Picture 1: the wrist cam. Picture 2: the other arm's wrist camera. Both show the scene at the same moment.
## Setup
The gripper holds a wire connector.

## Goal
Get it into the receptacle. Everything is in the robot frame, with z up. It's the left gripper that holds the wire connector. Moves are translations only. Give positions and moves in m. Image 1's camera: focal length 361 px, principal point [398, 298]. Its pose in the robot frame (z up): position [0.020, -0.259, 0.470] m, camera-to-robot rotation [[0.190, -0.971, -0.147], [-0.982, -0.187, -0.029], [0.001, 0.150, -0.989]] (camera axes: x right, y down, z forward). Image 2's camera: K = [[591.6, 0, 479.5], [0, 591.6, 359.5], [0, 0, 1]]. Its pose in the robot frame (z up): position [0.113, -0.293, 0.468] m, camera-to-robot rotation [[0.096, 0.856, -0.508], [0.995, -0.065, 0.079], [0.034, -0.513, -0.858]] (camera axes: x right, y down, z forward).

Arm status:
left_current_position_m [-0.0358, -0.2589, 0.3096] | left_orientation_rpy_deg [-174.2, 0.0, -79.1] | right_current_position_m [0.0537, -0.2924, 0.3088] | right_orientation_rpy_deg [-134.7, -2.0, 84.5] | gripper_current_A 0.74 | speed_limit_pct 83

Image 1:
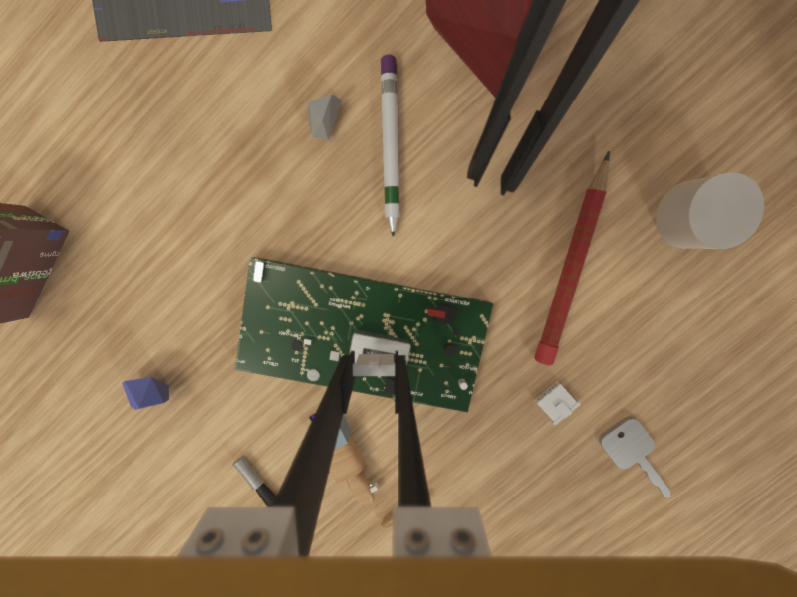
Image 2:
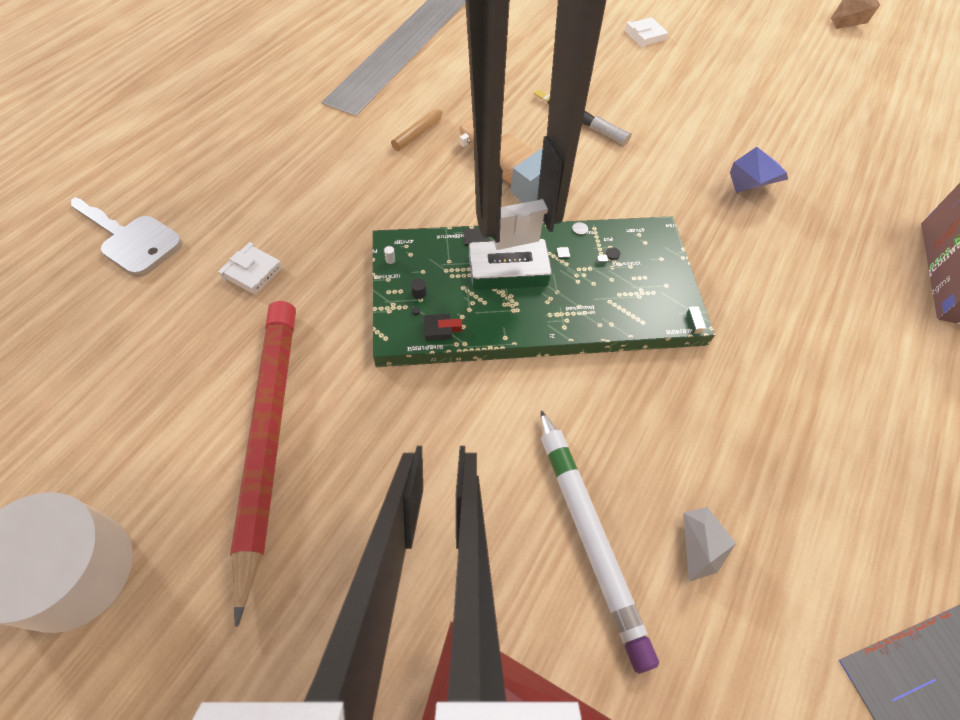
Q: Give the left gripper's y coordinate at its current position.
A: -0.2589

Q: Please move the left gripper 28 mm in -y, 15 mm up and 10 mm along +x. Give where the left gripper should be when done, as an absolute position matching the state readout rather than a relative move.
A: [-0.0258, -0.2869, 0.3246]

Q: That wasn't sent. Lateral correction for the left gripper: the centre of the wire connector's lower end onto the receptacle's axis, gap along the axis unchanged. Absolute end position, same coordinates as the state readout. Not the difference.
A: [-0.0378, -0.2602, 0.3096]
